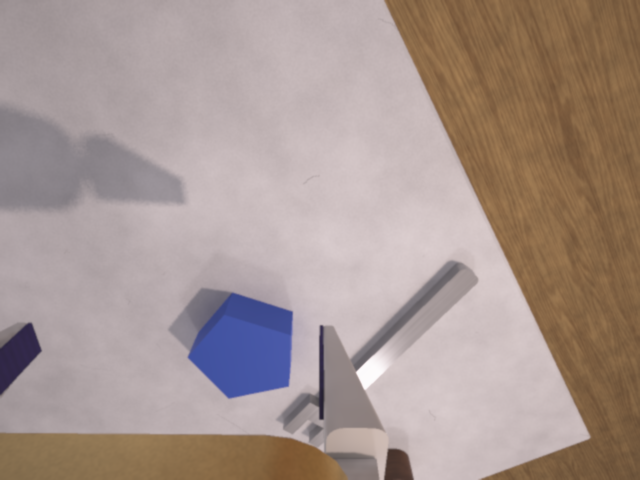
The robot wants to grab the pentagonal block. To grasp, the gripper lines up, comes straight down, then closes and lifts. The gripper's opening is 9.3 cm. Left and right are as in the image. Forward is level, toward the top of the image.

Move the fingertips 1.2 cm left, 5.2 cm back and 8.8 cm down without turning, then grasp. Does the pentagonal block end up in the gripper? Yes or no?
Yes

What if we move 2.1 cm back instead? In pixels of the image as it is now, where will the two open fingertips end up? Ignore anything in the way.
[55, 383] and [319, 386]

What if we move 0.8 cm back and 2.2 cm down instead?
[80, 317] and [319, 319]
